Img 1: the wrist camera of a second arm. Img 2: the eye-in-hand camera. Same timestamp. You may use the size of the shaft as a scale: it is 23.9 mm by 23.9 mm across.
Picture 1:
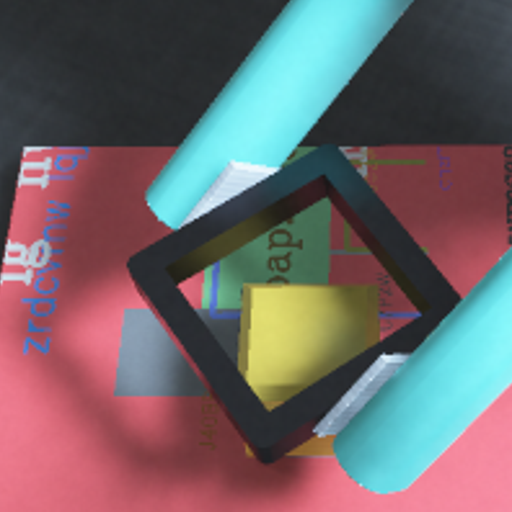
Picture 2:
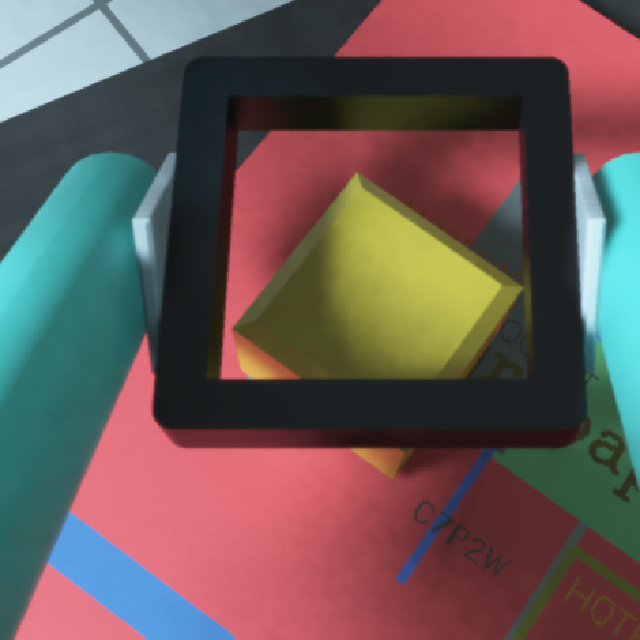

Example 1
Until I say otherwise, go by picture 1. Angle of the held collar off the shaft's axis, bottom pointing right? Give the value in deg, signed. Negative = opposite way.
1
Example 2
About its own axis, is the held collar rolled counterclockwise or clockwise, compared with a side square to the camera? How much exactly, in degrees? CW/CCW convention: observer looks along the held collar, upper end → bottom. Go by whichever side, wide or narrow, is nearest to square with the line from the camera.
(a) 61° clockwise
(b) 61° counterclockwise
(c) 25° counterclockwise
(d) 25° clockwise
c
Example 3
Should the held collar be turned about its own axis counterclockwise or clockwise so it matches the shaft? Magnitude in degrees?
Clockwise, 35°
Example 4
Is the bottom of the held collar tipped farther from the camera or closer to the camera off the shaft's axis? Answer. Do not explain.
Farther
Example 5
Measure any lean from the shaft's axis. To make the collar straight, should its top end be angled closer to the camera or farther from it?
It should be angled farther from the camera.
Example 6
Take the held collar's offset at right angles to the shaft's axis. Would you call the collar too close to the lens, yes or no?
Yes
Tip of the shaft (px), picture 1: [308, 334]
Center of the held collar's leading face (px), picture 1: [301, 308]
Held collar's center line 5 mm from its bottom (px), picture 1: [298, 294]
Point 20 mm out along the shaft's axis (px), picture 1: [300, 266]
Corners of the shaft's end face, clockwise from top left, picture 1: [252, 287], [366, 287], [366, 384], [246, 385]
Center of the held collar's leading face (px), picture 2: [376, 259]
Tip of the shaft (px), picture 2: [381, 302]
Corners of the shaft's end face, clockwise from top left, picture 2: [361, 187], [502, 285], [401, 424], [256, 320]
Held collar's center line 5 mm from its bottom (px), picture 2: [374, 239]
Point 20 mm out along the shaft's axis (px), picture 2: [393, 242]
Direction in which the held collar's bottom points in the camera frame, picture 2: [0.00, 0.39, 0.92]
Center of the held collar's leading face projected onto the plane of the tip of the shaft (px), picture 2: [371, 290]
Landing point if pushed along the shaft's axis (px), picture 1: [305, 343]
